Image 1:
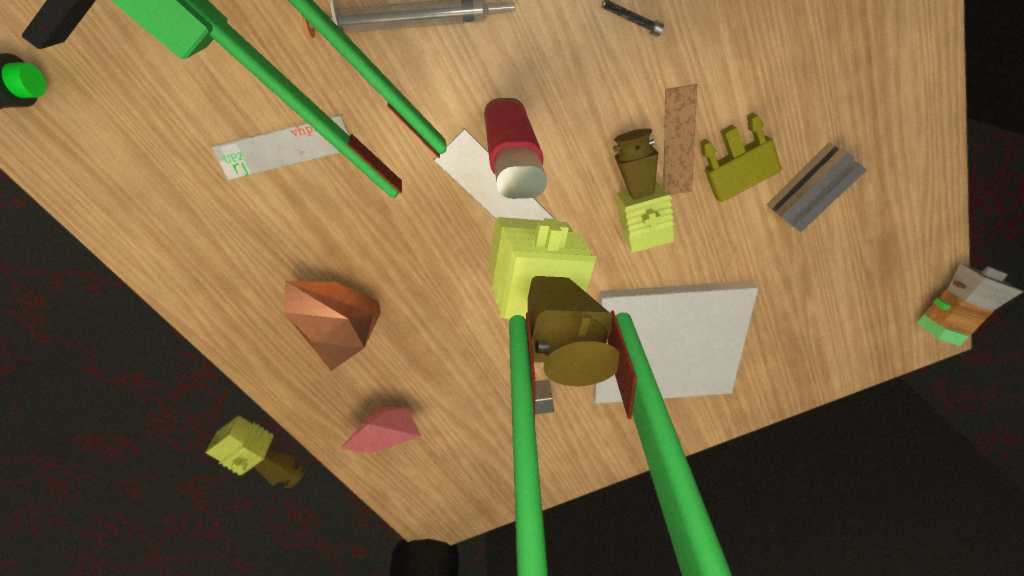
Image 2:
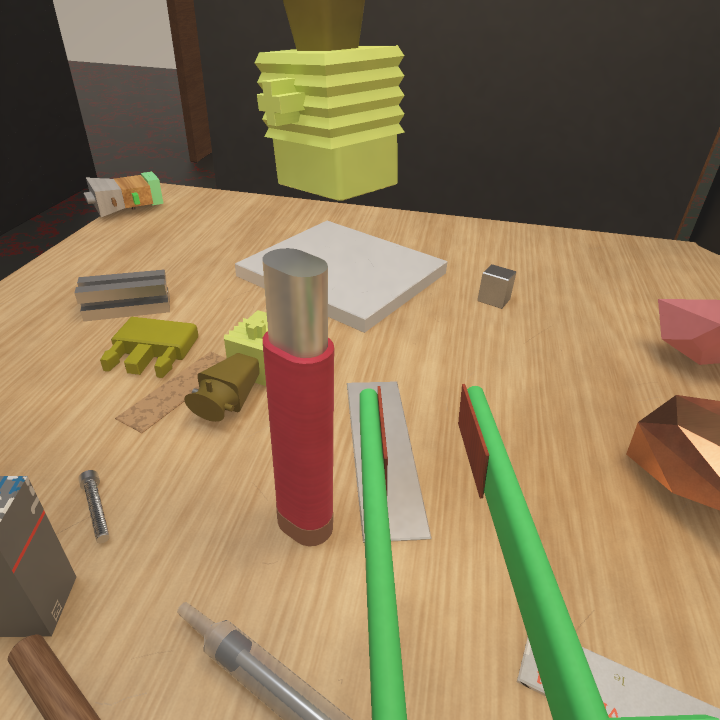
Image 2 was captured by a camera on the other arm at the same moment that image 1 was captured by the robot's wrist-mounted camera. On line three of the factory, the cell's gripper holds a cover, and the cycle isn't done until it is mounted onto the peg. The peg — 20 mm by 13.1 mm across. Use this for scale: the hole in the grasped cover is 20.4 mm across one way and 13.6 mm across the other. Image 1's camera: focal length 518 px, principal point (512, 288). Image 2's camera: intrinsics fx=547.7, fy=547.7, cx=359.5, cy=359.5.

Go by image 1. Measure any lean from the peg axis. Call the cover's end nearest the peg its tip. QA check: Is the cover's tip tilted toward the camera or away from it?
The tip is tilted 2° toward the camera.
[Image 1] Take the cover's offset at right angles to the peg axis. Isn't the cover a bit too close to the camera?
No
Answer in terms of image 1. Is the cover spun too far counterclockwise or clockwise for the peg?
Clockwise
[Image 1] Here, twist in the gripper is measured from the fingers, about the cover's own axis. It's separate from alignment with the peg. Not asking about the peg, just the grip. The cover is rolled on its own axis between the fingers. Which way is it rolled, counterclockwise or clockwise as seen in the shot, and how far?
Clockwise, 10°
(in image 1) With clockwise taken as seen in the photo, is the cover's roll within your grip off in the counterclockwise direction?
No
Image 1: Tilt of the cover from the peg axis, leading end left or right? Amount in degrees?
6 deg left
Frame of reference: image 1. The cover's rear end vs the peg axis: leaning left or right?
right
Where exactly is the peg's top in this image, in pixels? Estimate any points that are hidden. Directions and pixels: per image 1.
(522, 182)
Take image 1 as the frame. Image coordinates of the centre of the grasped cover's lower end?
(528, 245)
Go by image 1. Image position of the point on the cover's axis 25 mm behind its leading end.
(543, 278)
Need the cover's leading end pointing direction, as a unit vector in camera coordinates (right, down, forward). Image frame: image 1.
[-0.18, -0.52, 0.83]
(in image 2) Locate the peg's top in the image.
(294, 262)
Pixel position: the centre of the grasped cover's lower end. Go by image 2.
(336, 183)
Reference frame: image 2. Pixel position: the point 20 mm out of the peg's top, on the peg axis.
(292, 191)
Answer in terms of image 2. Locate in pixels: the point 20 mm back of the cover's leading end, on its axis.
(331, 106)
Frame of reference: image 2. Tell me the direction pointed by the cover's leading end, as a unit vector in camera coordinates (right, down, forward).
[0.05, 0.84, 0.53]
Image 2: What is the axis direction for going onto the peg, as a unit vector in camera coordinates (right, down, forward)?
[-0.04, 0.80, 0.60]
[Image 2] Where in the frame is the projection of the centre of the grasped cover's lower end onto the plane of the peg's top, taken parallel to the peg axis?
(336, 239)
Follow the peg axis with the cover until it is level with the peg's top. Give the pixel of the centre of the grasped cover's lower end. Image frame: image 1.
(524, 226)
